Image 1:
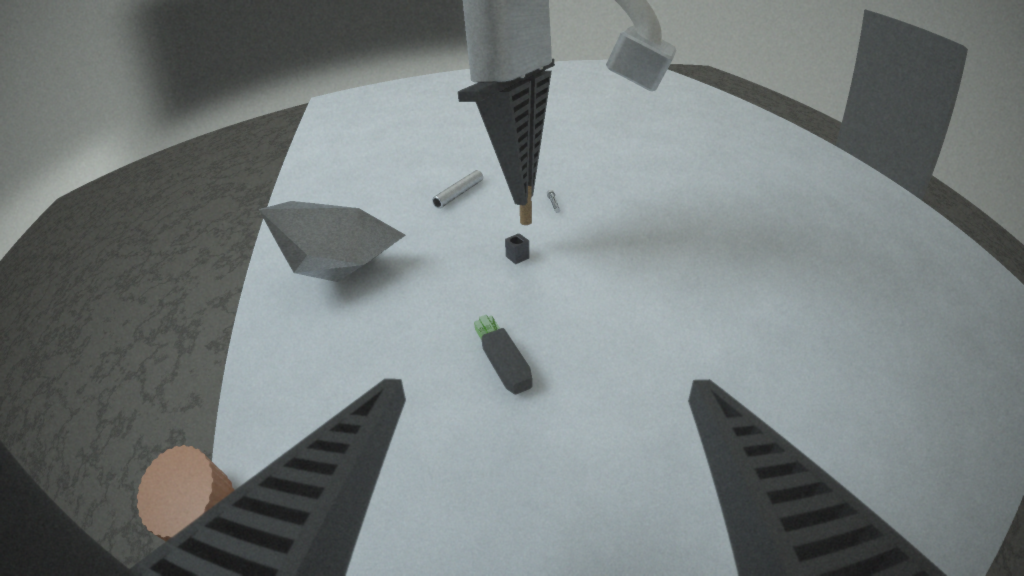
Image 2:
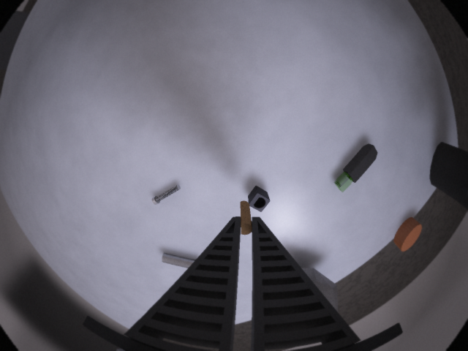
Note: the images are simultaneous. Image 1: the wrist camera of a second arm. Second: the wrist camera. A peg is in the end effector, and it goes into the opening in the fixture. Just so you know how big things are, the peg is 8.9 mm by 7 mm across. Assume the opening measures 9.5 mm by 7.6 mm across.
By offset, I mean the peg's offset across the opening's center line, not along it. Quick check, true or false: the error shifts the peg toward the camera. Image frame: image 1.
False
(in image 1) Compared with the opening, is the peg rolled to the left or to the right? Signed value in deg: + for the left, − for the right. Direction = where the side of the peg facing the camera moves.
-33
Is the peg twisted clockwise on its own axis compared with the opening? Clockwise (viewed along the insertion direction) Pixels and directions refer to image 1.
no
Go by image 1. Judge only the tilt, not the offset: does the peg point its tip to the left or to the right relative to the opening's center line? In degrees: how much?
right, 1°
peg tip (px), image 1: (526, 222)
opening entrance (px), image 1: (517, 239)
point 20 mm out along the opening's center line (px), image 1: (516, 215)
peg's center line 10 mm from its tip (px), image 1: (525, 210)
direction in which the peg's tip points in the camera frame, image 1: [0.05, 0.76, 0.65]
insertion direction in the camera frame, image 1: [0.03, 0.76, 0.64]
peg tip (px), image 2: (243, 205)
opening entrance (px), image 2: (259, 202)
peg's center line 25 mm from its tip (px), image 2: (244, 226)
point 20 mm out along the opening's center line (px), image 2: (262, 216)
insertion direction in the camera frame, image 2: [0.04, -0.36, 0.93]
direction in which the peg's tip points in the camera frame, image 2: [0.03, -0.37, 0.93]
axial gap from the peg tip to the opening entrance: 8 mm
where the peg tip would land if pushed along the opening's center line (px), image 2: (243, 200)
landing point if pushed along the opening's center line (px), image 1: (526, 231)
